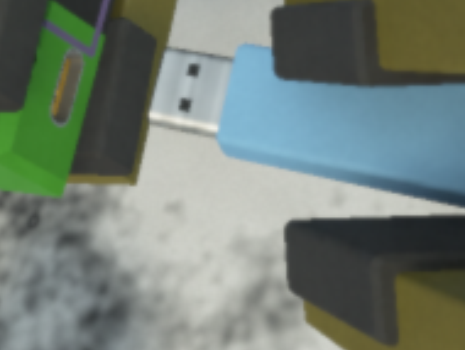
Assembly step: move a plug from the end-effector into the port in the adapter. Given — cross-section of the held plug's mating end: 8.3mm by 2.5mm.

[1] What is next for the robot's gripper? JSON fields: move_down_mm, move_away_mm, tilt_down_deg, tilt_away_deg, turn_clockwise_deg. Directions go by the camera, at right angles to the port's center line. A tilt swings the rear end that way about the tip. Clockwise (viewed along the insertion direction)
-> {"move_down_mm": 0.3, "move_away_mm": 1.3, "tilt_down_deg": -10, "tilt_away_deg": -23, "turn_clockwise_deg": 1}

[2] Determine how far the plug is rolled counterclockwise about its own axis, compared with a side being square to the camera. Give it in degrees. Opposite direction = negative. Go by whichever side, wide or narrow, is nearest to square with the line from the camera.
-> -17

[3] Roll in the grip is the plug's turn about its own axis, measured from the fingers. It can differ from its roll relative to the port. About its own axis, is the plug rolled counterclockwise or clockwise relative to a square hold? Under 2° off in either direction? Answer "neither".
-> clockwise
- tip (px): [157, 85]
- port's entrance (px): [66, 86]
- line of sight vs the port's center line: 49°

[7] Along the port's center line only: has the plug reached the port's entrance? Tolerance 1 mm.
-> no
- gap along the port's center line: 12.8 mm
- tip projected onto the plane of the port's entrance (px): [58, 83]
